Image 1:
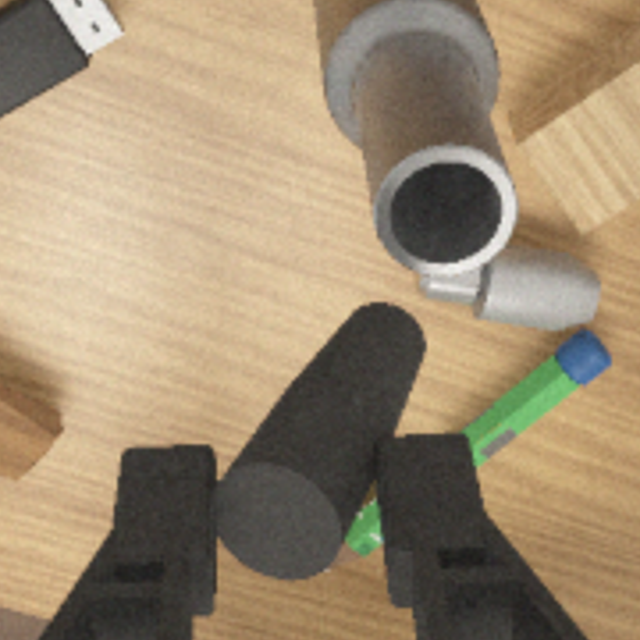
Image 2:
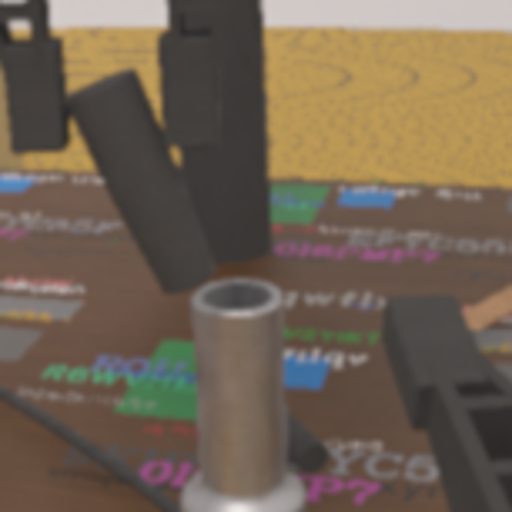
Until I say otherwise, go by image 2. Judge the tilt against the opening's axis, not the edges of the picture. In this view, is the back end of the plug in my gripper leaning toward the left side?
Yes
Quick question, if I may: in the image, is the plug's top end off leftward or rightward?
It is off 20° leftward.
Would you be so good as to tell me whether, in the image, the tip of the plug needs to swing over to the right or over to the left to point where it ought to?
It needs to swing 20° over to the left.
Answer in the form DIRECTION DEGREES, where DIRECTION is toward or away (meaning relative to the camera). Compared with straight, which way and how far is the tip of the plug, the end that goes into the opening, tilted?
toward 3
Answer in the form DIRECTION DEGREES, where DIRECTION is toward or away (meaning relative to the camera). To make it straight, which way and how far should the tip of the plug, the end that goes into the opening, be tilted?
away 3
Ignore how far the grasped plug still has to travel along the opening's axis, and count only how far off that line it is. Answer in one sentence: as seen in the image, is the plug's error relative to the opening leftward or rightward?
Its error is leftward.
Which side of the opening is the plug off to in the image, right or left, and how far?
Left, 9.8 mm
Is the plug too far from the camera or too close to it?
Too close to the camera, by 13.1 mm.
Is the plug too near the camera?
Yes
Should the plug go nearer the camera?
No
